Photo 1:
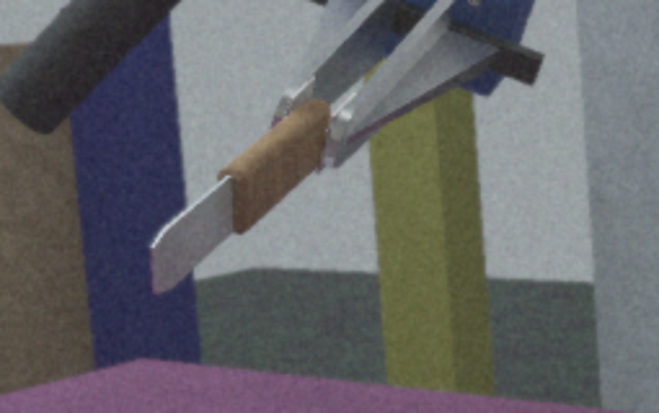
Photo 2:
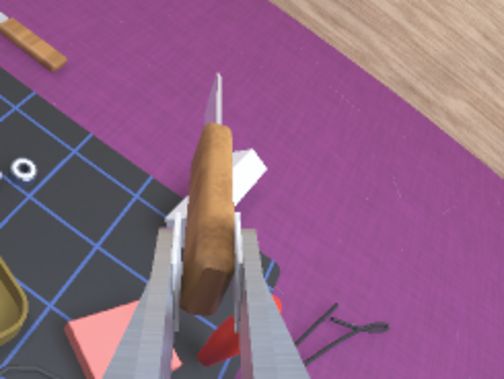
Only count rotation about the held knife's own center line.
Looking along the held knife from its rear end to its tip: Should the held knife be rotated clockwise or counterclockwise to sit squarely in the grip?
Counterclockwise
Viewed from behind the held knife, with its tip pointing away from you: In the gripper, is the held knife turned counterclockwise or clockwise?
Clockwise
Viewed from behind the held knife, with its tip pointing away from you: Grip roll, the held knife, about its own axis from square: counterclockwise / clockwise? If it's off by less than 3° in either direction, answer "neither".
Clockwise
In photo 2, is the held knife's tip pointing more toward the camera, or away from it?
Away
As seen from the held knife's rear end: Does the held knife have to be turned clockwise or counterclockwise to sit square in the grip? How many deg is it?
Counterclockwise, 16°
